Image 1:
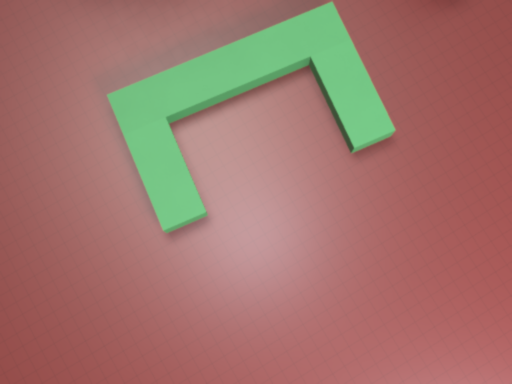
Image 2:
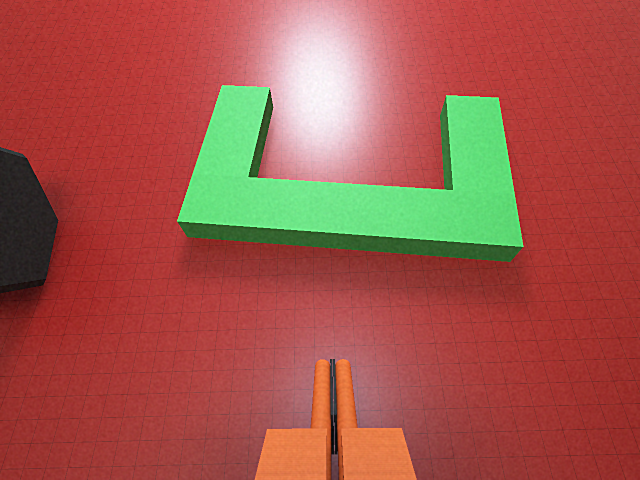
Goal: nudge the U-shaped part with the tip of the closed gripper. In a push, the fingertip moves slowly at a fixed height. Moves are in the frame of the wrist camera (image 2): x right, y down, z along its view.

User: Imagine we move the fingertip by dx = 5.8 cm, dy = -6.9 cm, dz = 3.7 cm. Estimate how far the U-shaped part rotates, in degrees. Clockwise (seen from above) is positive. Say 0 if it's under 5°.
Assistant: -14
